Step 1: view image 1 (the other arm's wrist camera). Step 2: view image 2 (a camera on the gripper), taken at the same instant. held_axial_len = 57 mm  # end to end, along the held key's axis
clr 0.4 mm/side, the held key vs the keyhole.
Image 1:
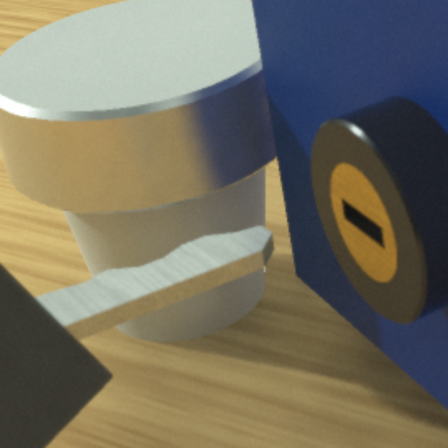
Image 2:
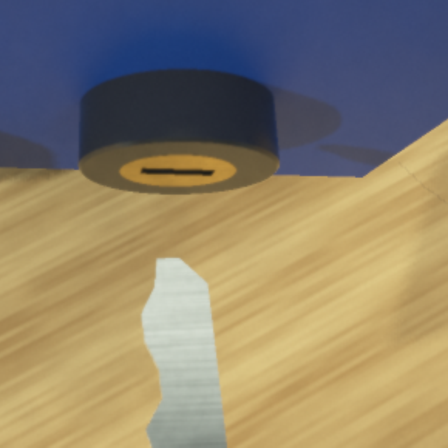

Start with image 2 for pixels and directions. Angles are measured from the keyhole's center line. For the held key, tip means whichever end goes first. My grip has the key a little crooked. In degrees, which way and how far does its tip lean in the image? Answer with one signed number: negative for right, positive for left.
4.2°
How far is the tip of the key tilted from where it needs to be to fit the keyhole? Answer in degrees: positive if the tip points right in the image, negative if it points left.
-4.2°
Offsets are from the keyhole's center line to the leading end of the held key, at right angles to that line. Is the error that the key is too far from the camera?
No
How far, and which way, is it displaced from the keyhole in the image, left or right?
1.5 mm left
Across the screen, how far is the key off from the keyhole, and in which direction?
1.5 mm to the left
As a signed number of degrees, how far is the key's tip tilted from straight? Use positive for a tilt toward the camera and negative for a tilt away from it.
-3.1°
